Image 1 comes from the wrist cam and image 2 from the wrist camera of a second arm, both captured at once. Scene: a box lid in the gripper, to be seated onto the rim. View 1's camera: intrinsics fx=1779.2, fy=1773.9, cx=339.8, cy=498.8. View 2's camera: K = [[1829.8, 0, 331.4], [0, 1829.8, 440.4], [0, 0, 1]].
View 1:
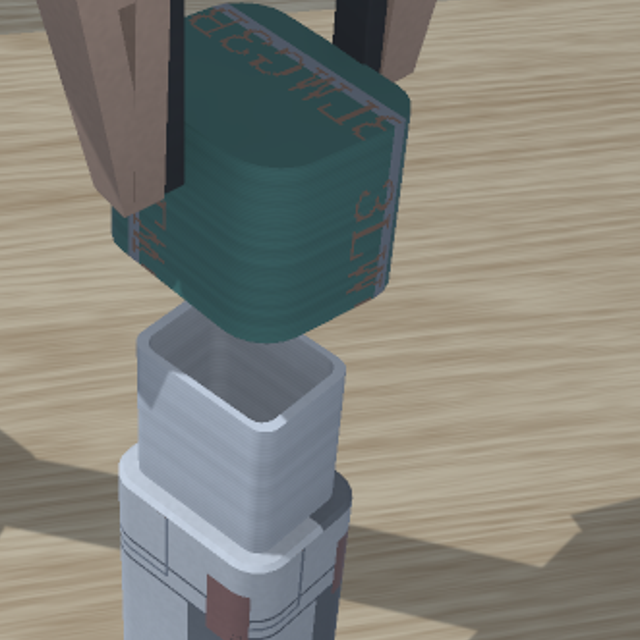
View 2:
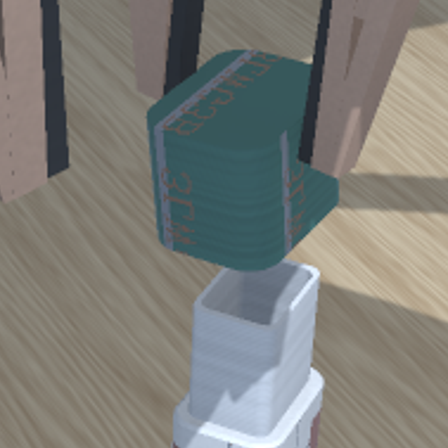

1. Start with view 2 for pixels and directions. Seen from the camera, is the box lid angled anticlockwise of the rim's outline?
No
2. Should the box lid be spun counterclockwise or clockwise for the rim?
Counterclockwise
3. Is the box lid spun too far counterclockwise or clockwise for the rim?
Clockwise
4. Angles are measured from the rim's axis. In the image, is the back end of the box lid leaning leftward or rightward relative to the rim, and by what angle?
Leftward, 6°
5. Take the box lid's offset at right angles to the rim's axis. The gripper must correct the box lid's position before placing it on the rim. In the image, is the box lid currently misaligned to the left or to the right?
To the left
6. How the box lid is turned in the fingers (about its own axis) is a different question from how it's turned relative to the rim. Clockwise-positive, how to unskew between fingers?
+3°
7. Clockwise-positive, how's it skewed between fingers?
-3°
